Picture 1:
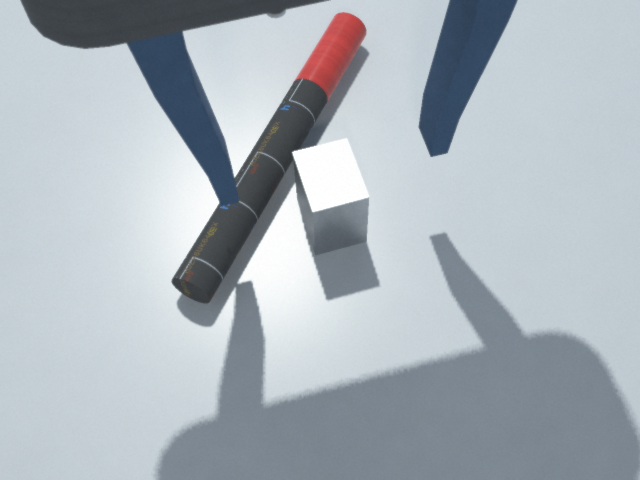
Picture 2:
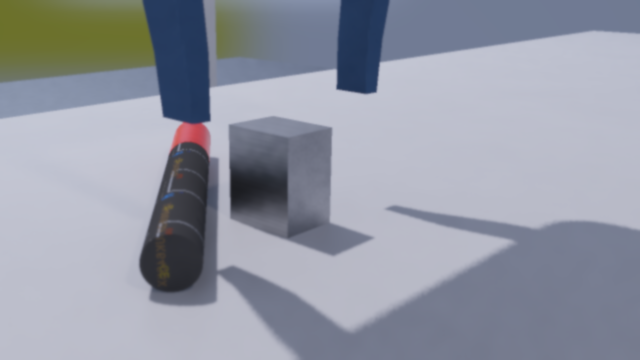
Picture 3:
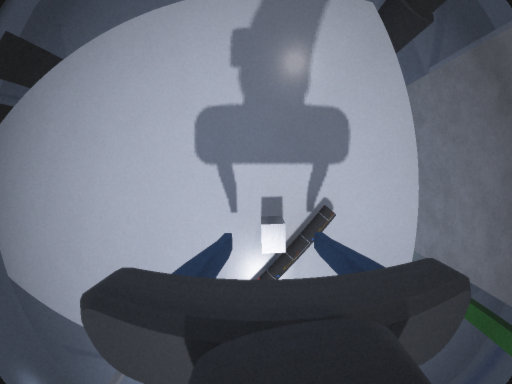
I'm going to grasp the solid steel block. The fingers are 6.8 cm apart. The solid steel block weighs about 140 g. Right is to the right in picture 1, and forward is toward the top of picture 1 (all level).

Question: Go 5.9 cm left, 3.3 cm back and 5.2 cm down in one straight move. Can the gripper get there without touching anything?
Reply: No.
